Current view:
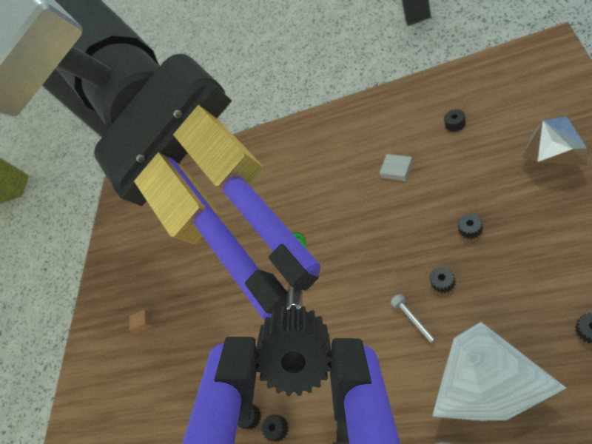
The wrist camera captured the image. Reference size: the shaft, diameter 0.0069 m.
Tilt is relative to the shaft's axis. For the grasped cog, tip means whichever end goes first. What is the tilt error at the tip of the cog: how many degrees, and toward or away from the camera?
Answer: 4° toward the camera
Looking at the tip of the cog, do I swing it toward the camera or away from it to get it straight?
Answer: Away
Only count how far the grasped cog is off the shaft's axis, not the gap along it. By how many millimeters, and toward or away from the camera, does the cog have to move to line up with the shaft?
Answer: 2.1 mm away from the camera.
